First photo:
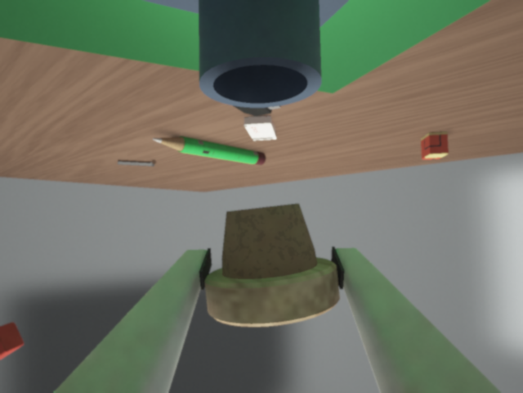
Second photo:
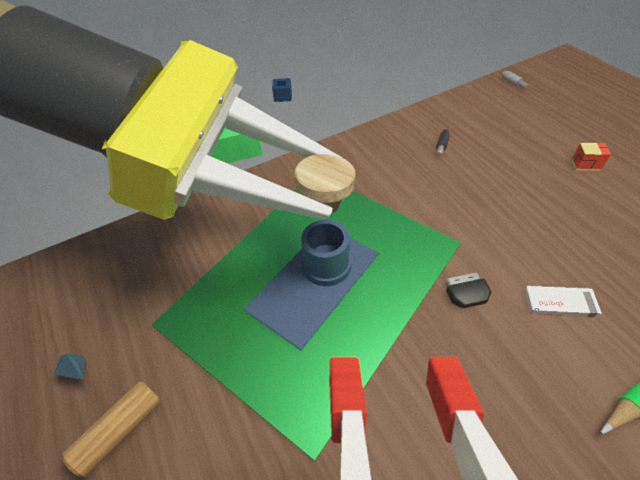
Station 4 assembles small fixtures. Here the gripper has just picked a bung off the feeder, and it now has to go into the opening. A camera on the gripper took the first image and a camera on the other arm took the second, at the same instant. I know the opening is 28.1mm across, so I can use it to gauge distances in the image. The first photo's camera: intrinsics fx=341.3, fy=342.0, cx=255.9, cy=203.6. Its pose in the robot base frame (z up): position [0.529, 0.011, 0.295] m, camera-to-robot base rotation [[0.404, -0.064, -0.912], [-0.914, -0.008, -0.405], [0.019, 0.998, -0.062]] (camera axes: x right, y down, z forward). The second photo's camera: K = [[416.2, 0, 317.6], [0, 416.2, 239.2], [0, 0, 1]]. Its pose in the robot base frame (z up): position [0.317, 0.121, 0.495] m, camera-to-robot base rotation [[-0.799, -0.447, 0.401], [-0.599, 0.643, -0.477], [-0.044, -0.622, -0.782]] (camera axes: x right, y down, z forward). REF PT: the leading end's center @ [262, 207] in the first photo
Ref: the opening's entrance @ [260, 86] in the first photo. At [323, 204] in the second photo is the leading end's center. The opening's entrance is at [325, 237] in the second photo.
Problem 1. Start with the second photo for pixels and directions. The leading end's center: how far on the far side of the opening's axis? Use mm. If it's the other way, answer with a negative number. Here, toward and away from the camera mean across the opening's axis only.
0.0

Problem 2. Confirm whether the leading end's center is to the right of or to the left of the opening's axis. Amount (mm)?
0.0 mm

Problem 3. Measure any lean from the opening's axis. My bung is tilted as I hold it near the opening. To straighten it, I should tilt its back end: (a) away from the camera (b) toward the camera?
b

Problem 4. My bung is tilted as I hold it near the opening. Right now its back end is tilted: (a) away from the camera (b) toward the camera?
a

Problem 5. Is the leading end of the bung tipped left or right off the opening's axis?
Left

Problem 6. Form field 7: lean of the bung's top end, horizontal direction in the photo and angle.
Right, 4°
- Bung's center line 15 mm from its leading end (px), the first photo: [268, 258]
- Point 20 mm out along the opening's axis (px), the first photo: [261, 153]
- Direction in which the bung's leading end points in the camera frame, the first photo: [-0.11, -0.99, 0.01]
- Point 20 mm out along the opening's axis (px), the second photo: [324, 220]
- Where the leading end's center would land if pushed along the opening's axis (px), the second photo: [325, 237]
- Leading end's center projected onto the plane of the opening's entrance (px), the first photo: [260, 86]
